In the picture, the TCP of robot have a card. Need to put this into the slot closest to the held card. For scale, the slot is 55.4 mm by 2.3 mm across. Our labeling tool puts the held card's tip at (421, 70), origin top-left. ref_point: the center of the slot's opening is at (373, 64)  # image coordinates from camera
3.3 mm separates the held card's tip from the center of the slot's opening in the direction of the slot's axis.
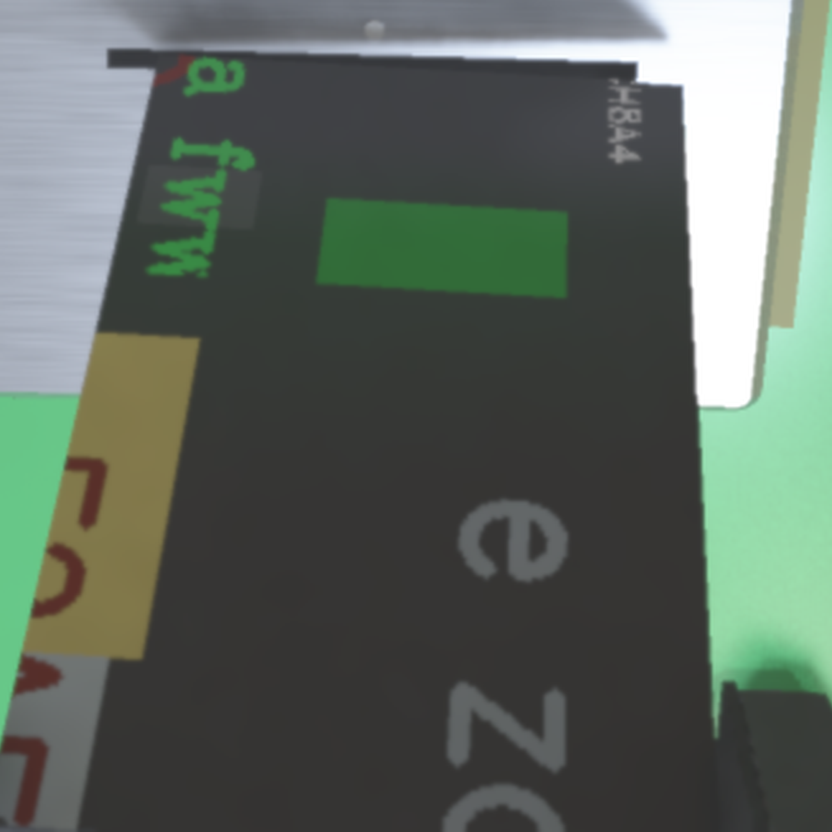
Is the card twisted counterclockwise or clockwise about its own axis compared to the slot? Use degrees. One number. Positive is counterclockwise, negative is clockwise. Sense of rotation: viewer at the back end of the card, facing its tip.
0
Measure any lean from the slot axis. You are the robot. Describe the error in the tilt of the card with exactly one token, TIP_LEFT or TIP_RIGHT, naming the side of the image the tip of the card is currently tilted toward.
TIP_RIGHT
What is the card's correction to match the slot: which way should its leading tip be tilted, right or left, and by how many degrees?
Left, 4 degrees
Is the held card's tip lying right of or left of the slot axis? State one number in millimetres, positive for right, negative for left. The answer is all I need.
4.9
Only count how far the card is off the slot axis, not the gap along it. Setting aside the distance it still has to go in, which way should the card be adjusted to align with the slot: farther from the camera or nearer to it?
Farther
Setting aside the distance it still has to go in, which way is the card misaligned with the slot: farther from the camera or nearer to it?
Nearer
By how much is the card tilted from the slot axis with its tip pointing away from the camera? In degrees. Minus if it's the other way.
-19
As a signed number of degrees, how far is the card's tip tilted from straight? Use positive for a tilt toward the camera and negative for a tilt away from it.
+19°
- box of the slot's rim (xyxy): [107, 47, 638, 81]
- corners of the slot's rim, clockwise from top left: (107, 47), (638, 60), (636, 81), (108, 68)
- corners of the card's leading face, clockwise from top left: (172, 53), (670, 81), (669, 88), (172, 59)
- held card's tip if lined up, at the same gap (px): (373, 76)
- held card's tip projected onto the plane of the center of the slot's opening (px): (420, 58)
